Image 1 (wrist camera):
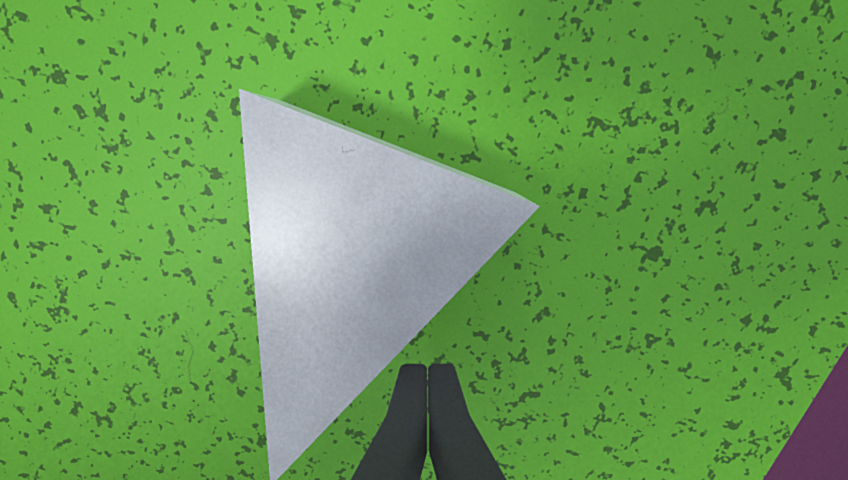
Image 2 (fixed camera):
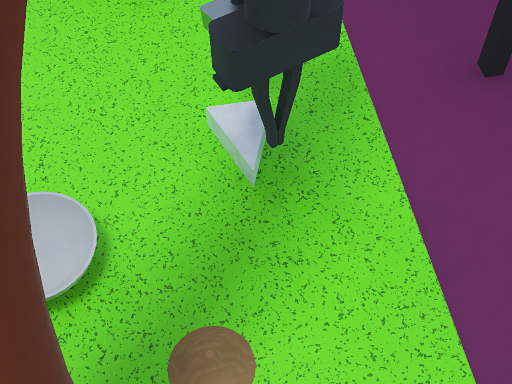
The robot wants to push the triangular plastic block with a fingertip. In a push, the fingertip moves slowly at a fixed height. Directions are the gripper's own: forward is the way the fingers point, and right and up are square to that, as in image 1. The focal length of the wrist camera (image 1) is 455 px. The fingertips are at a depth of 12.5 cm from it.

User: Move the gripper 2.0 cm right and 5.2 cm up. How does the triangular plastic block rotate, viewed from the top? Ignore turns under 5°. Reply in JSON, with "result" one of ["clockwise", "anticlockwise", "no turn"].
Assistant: {"result": "anticlockwise"}

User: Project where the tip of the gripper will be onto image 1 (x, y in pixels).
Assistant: [504, 195]

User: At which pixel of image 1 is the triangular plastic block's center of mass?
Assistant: [356, 259]
